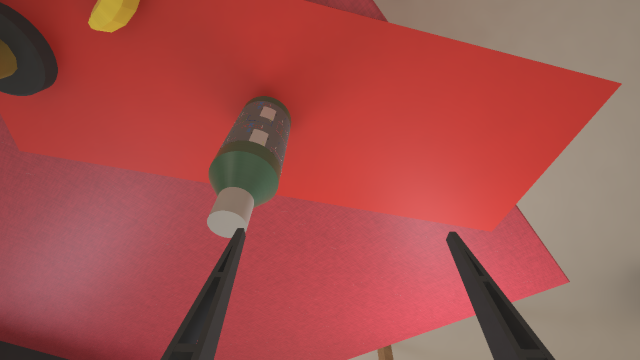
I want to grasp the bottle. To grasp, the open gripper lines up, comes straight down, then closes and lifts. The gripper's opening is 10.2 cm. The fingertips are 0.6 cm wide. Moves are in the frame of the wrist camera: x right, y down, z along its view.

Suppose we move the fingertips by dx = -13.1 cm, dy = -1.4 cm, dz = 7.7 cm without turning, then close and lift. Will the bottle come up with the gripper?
No.

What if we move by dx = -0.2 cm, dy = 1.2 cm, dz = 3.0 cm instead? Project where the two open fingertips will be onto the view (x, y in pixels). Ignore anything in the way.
[255, 242] and [422, 245]

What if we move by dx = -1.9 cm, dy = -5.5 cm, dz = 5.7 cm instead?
[239, 139] and [383, 142]

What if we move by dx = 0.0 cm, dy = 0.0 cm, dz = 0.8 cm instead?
[249, 229] and [440, 232]

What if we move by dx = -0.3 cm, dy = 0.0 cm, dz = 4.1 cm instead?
[256, 220] and [413, 223]
